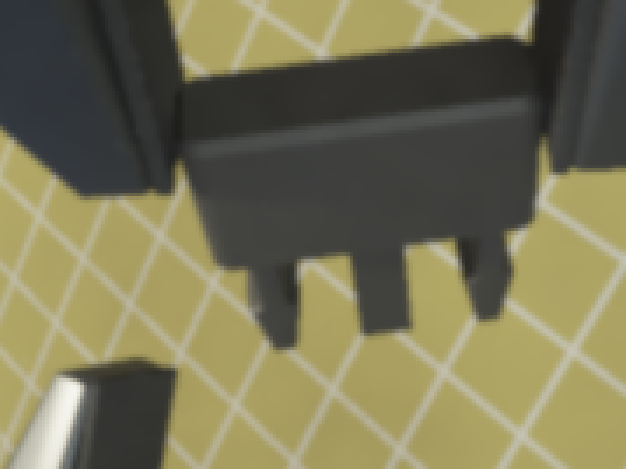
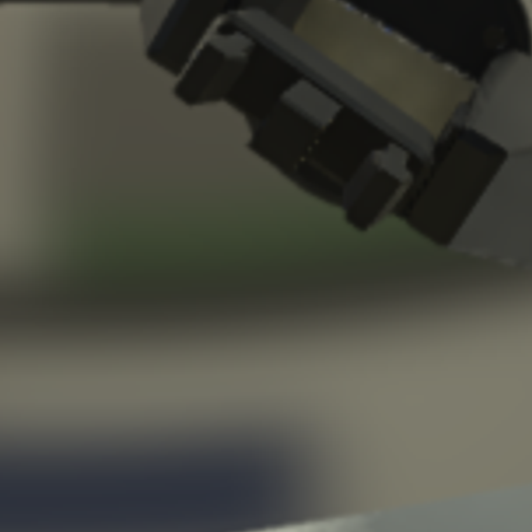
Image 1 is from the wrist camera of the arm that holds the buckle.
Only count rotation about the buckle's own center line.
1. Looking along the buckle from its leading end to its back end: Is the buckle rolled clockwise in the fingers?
Yes

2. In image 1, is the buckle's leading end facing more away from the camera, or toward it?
Away
